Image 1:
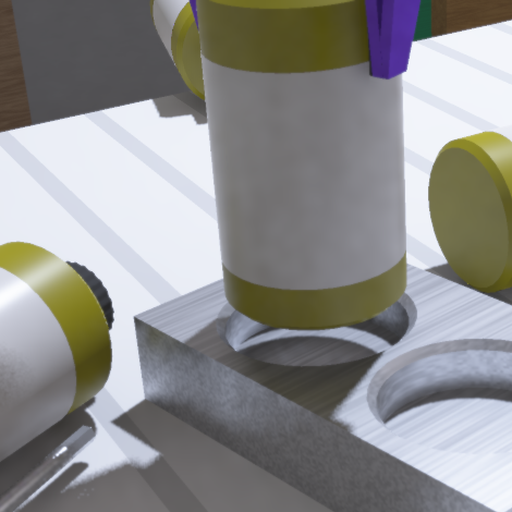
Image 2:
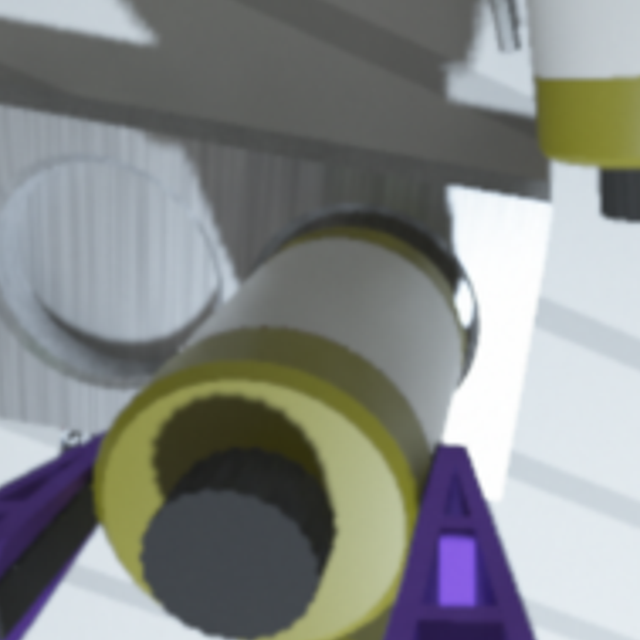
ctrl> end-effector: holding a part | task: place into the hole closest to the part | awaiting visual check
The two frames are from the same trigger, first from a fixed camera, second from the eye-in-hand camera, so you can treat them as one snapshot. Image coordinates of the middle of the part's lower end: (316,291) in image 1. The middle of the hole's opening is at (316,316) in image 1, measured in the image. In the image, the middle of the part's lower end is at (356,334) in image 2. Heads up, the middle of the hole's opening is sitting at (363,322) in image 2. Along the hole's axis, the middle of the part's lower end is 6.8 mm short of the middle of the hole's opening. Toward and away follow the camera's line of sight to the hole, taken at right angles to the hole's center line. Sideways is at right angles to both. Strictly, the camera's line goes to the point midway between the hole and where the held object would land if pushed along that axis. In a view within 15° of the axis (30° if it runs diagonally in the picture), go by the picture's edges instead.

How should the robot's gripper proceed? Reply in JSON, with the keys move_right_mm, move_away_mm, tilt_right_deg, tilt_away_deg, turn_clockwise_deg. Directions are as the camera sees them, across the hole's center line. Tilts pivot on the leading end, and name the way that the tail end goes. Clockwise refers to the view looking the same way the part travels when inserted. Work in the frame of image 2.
{"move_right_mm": 0.1, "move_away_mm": -0.3, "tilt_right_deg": 0, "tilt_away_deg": 0, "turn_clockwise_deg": 0}
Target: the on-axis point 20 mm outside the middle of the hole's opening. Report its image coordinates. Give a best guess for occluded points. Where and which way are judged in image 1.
(311,241)
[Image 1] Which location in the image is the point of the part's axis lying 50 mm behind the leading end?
(303,91)
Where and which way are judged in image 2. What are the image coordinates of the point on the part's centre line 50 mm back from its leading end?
(300,437)
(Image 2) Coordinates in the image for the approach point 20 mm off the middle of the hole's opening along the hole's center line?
(345,356)
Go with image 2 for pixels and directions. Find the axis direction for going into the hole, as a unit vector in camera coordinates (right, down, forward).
[0.01, -0.44, 0.90]
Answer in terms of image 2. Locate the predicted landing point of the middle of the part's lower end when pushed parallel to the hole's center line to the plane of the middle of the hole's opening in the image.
(362,323)
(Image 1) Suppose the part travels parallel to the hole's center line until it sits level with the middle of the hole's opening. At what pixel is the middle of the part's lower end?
(317,316)
